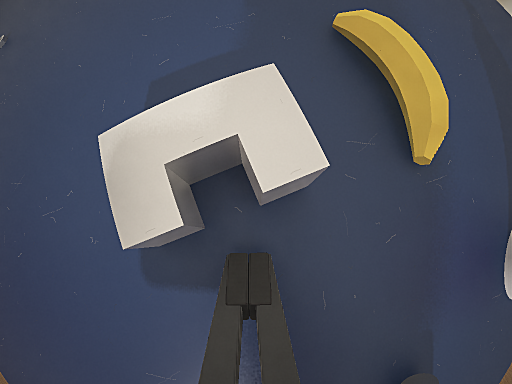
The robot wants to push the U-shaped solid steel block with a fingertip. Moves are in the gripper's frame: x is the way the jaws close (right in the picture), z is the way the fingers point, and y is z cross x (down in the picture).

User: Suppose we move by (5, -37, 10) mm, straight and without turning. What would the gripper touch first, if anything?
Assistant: The U-shaped solid steel block

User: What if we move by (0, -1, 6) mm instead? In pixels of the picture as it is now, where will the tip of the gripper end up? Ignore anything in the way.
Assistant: (249, 252)
